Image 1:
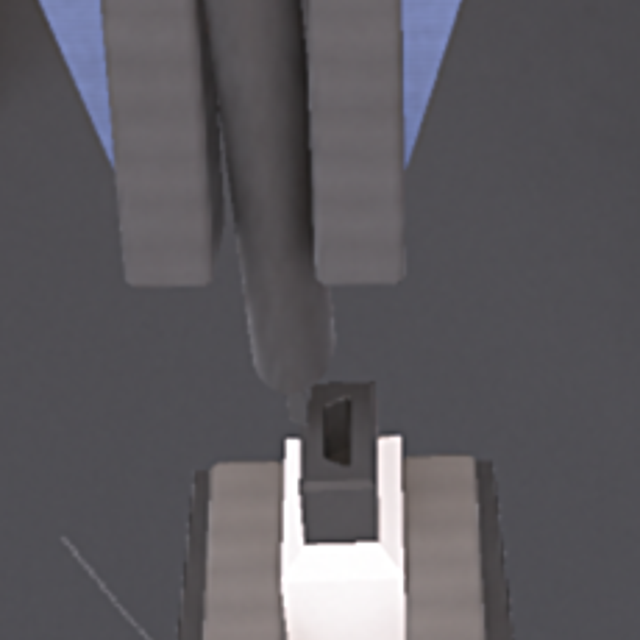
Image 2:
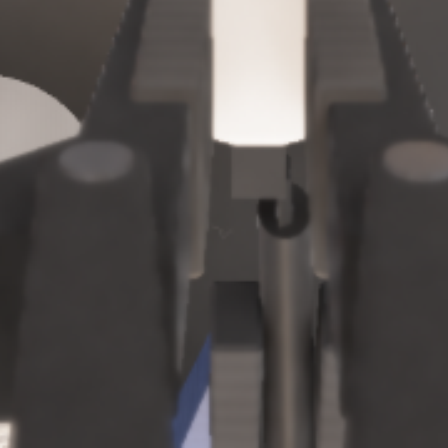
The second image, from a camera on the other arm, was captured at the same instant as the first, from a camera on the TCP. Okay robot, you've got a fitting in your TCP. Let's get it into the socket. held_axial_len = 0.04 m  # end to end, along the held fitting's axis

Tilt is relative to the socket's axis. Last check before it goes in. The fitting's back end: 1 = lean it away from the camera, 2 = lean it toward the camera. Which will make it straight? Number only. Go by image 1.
2

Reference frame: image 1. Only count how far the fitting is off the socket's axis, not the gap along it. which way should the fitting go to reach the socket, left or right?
right

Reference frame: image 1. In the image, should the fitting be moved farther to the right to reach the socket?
Yes

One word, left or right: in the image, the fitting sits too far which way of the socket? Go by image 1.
left

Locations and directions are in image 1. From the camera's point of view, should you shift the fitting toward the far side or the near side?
The near side

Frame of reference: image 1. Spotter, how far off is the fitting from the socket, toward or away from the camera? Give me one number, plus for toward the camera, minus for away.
-2 mm

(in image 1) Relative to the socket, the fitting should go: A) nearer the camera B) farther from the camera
A
